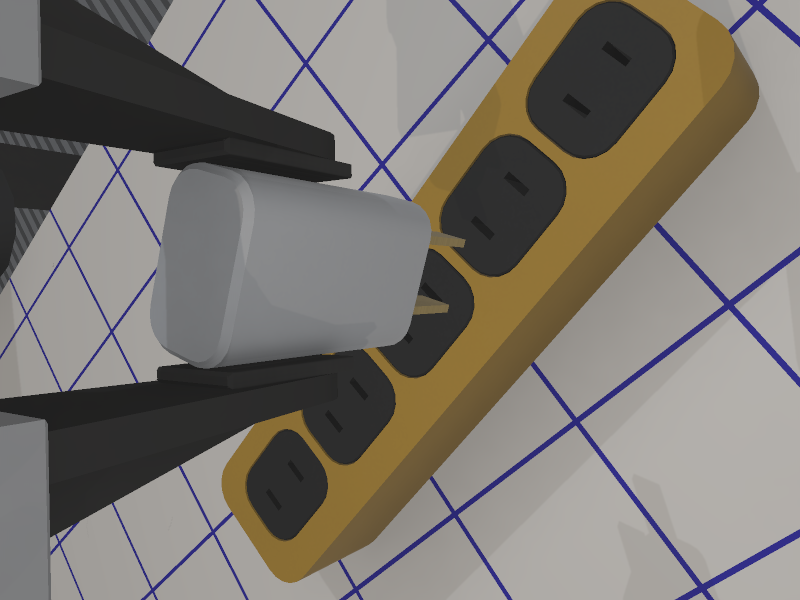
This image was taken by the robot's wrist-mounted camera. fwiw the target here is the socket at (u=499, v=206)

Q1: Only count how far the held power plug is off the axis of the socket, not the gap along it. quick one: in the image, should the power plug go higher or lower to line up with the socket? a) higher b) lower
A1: a
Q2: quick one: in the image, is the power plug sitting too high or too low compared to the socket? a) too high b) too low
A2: b
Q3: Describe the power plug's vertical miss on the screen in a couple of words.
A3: Too far down
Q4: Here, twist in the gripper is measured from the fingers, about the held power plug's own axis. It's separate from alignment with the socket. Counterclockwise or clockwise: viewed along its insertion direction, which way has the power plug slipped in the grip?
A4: It has slipped clockwise in the grip.
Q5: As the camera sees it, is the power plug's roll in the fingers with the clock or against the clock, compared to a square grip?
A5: with the clock
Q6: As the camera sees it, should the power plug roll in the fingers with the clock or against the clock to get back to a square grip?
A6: against the clock
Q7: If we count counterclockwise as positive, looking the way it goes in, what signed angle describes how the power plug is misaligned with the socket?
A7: 26°
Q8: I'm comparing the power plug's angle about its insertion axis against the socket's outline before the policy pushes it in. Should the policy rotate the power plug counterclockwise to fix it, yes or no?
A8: No.
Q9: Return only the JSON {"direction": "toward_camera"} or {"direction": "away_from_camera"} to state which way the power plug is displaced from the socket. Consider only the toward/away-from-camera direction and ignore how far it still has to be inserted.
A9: {"direction": "toward_camera"}
